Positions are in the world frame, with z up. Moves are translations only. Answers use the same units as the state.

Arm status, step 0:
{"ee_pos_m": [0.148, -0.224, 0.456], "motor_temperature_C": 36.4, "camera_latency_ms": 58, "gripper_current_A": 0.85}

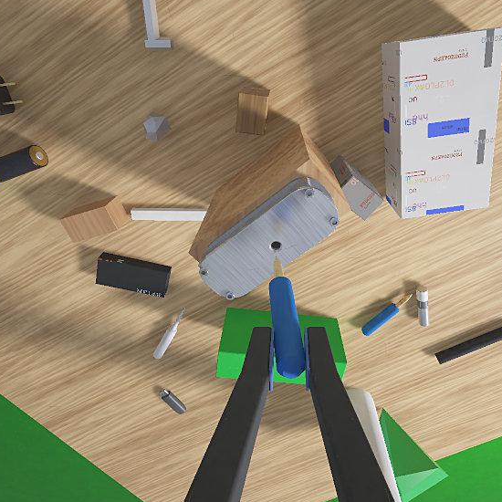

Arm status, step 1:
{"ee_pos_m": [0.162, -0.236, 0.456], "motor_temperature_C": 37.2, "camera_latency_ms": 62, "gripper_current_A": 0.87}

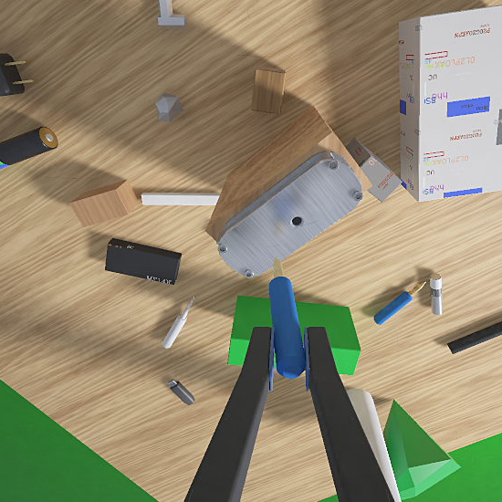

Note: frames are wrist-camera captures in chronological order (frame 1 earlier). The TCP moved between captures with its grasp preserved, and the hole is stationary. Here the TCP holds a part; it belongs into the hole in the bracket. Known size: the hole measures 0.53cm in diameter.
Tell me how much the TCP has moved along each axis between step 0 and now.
[0.014, -0.012, 0.000]
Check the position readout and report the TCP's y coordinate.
-0.236 m
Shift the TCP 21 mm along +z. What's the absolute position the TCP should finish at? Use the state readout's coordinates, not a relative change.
[0.162, -0.236, 0.477]
